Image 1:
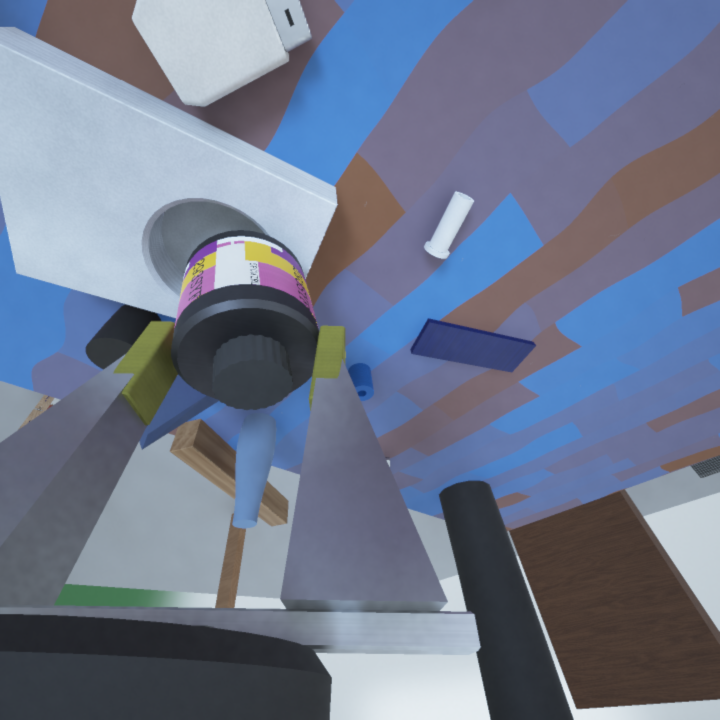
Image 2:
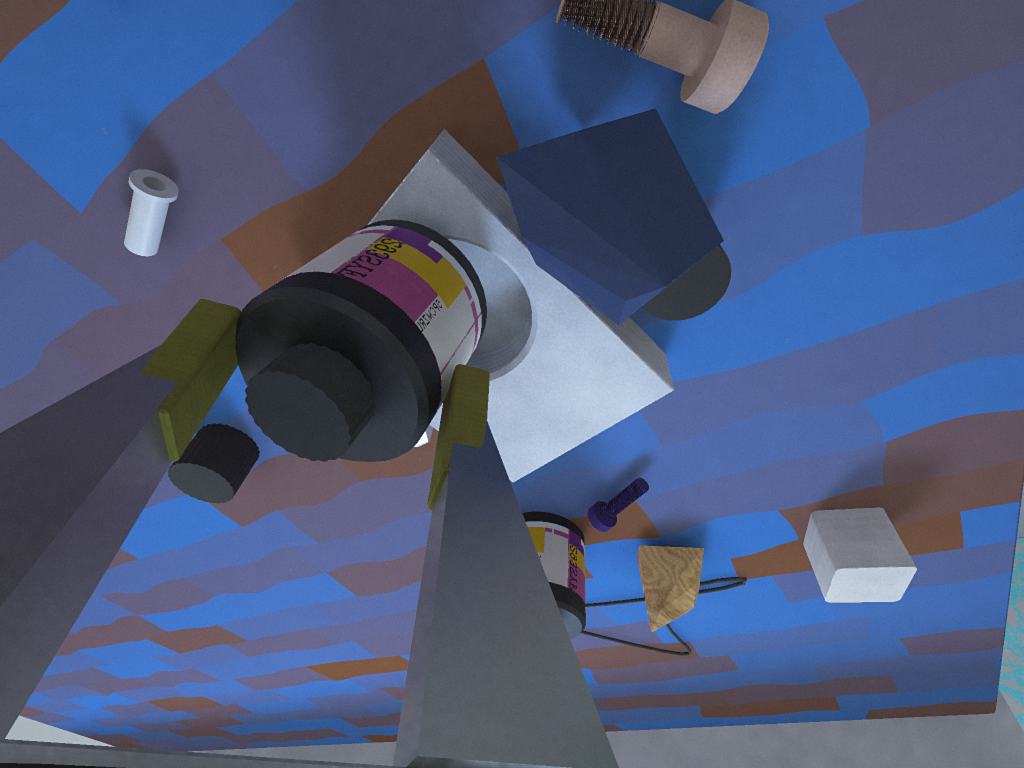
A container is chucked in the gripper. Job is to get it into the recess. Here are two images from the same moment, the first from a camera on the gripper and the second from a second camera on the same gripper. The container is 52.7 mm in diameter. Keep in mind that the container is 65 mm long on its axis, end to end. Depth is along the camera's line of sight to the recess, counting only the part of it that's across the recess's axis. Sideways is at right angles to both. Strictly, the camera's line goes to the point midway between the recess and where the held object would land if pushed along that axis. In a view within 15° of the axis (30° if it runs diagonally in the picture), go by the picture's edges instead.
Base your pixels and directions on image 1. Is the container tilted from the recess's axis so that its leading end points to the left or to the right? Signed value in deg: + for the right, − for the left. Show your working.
Leading end at (248, 282)
50 mm back along its center line: (252, 356)
If it were straight, that would be at (227, 356)
The difference has a component of 23.3 px to the right
At about 2.87 px/mm, that's 23.3 / 2.87 = 8.1 mm
Its back end leans asin(8.1 / 50) = 9° that way, so its leading end points to the left
Final answer: -9
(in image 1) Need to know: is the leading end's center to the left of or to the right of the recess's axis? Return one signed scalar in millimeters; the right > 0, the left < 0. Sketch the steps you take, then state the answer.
Leading end at (248, 282), recess at (216, 266)
Gap along the axis ≈ 4.3 mm
Pushed straight in, it lands at (249, 277)
Its miss has a component of 35.0 px to the right
Scale that way ≈ 2.33 px/mm
Offset = 35.0 / 2.33 = 15.0 mm
Final answer: 15.0
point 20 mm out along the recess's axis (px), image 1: (205, 290)
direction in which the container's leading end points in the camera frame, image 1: [-0.26, -0.70, 0.66]
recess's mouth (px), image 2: (450, 318)
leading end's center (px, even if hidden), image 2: (412, 297)
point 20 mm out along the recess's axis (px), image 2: (439, 352)
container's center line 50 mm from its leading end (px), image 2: (332, 382)
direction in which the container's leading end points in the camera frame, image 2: [0.25, -0.57, 0.78]
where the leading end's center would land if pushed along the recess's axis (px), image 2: (416, 291)
